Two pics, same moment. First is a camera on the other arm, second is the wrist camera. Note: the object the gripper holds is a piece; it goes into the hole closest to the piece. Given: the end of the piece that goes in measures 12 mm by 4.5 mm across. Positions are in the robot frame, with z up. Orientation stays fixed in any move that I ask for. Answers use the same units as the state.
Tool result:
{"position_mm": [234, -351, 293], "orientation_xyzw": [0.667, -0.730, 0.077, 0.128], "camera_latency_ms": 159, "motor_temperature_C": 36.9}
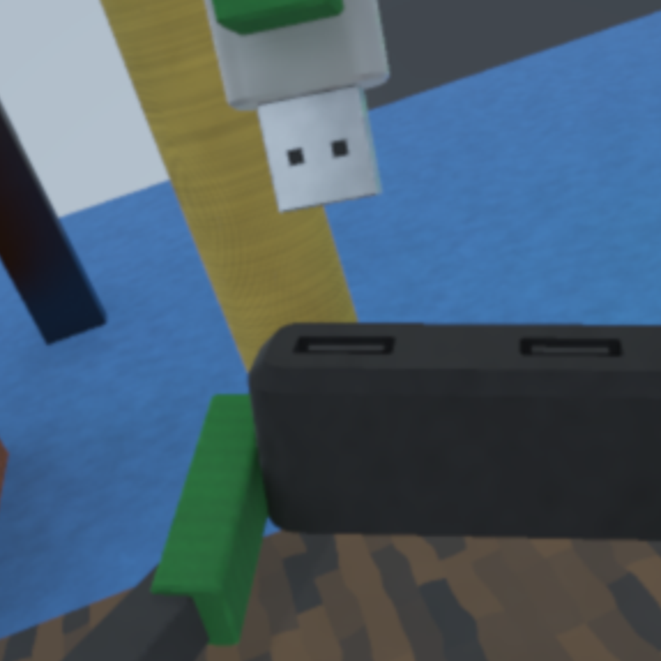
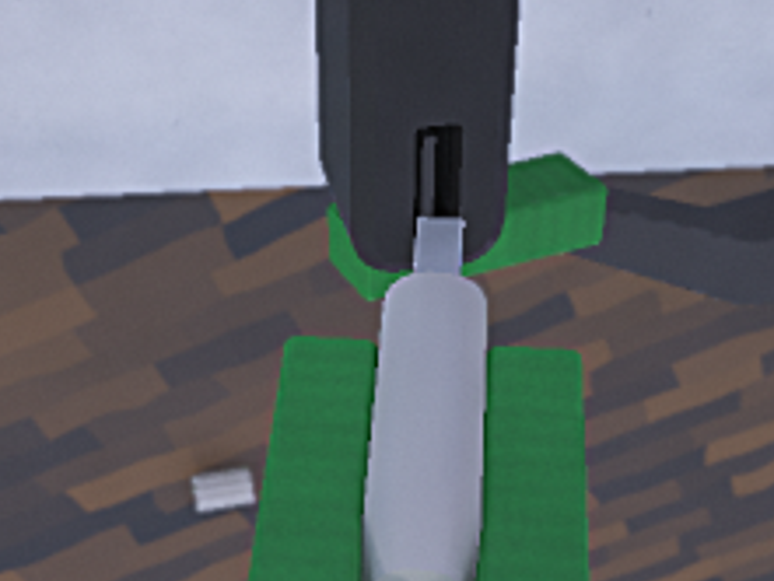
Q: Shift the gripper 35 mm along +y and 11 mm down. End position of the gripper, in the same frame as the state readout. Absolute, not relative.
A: [234, -316, 282]
